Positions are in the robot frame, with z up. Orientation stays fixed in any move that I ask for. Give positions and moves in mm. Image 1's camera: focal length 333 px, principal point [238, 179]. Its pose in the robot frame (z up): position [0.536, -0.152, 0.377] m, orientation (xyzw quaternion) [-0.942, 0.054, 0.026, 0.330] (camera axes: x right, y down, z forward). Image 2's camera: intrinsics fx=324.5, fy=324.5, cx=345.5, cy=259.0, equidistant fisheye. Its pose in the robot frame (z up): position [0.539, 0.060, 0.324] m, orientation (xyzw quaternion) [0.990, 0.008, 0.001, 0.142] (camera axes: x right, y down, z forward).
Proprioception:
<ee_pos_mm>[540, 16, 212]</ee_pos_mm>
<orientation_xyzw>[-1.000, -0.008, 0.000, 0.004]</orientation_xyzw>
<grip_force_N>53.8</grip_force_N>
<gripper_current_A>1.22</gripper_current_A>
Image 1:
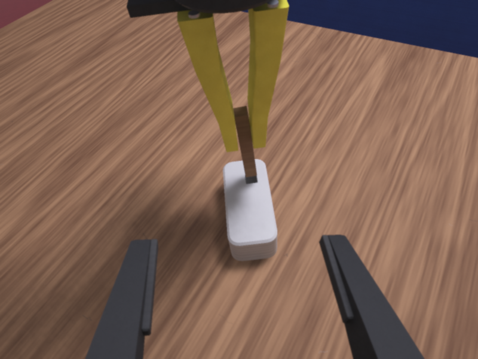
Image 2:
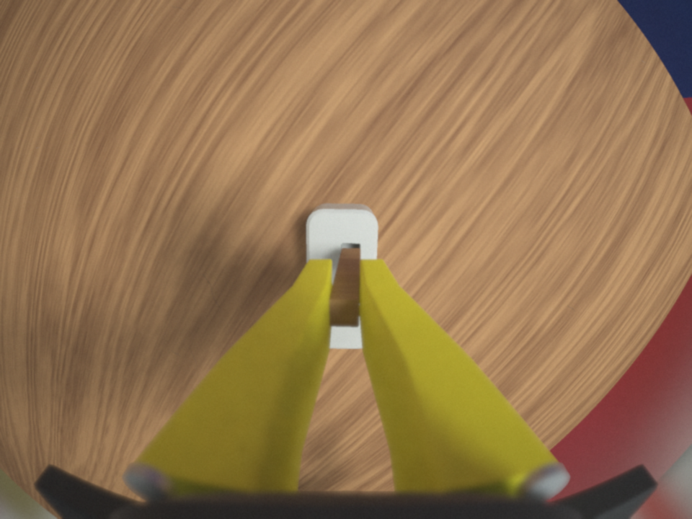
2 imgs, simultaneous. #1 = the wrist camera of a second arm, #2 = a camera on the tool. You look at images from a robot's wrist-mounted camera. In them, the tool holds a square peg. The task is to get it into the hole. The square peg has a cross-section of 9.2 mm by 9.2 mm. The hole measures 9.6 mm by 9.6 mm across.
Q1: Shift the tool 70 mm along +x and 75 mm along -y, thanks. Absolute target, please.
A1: [610, -59, 212]
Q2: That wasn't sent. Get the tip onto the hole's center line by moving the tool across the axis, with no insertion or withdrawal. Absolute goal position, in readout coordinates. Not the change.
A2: [540, 16, 212]
